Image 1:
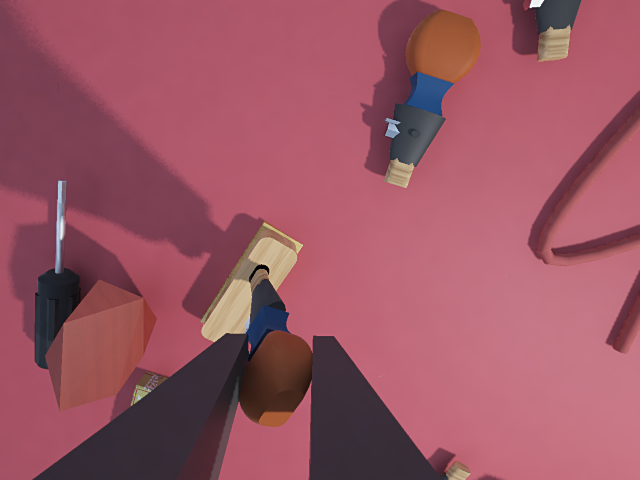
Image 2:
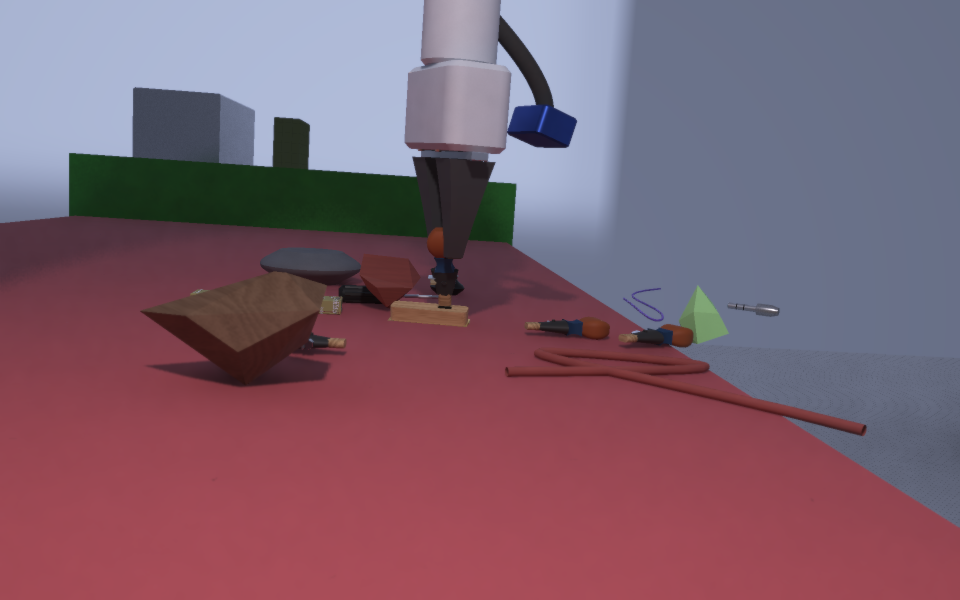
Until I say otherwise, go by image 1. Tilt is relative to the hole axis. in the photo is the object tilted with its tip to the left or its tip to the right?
left
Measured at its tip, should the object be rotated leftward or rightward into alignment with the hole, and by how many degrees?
Rightward, 10°
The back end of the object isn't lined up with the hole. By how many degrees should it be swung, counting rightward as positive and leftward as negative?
-10°
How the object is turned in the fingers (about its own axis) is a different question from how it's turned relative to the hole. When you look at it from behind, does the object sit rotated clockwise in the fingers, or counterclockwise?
clockwise
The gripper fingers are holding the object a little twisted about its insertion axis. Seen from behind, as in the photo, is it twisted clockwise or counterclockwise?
Clockwise
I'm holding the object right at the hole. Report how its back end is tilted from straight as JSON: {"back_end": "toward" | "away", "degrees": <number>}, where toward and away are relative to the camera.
{"back_end": "away", "degrees": 5}
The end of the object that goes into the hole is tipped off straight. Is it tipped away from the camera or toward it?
toward
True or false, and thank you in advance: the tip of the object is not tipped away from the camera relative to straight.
True
